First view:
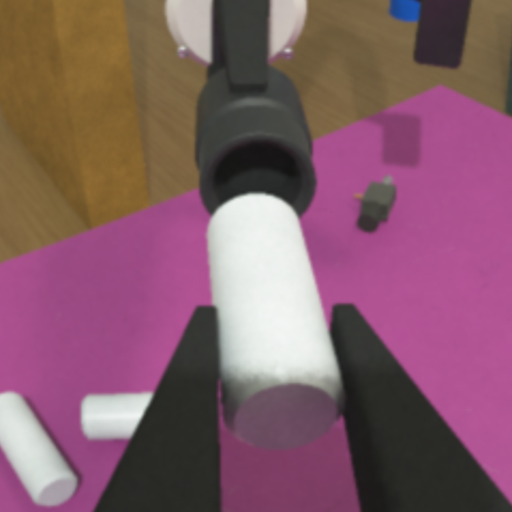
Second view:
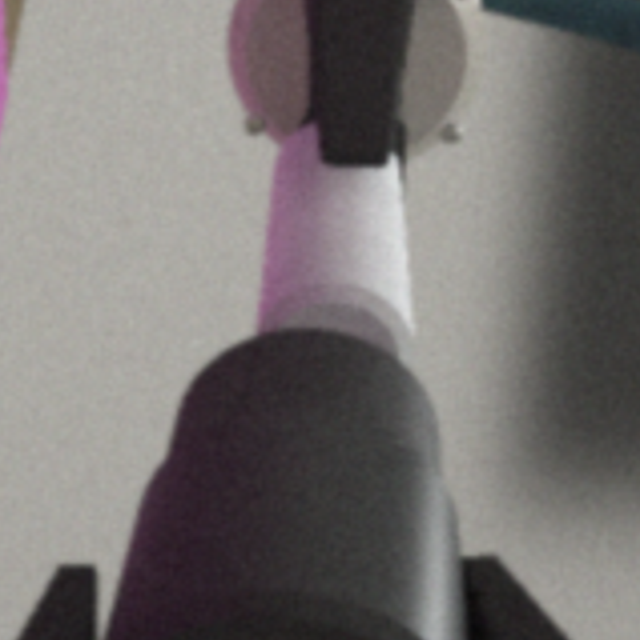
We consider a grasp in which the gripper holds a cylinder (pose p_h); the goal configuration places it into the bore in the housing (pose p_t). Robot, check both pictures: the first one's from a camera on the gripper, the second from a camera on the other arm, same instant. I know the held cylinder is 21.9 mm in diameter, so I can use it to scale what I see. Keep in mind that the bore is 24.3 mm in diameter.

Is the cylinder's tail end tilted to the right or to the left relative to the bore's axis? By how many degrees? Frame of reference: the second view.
left, 1 degree
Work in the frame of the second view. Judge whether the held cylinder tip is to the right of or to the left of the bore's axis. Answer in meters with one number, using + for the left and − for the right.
-0.0026
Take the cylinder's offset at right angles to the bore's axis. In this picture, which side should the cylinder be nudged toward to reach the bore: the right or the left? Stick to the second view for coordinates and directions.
It should be nudged toward the left.
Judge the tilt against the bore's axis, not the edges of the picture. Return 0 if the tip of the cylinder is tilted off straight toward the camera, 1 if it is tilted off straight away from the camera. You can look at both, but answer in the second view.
1
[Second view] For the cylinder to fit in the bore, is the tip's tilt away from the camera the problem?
Yes
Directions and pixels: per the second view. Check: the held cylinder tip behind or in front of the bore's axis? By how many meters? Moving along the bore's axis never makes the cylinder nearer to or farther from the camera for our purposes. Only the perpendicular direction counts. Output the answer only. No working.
behind, 0.0028 m
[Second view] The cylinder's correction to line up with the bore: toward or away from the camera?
Toward
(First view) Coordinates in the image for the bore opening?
(258, 186)
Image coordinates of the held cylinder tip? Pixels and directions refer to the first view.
(252, 229)
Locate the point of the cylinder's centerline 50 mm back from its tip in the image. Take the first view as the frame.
(278, 378)
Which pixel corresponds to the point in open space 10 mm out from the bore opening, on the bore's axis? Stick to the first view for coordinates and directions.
(260, 205)
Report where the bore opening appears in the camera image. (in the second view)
(306, 440)
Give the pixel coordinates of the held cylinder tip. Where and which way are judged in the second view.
(333, 358)
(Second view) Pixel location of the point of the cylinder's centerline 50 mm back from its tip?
(335, 198)
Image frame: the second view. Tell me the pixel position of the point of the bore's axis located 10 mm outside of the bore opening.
(310, 397)
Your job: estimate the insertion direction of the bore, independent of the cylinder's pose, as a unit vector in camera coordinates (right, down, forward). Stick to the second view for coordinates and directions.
[-0.15, 0.29, -0.95]
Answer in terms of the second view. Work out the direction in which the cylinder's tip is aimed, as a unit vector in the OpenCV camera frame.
[-0.12, 0.33, -0.93]
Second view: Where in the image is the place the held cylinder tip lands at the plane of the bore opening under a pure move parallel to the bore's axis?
(326, 461)
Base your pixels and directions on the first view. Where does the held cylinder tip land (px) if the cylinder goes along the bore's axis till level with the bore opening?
(247, 178)
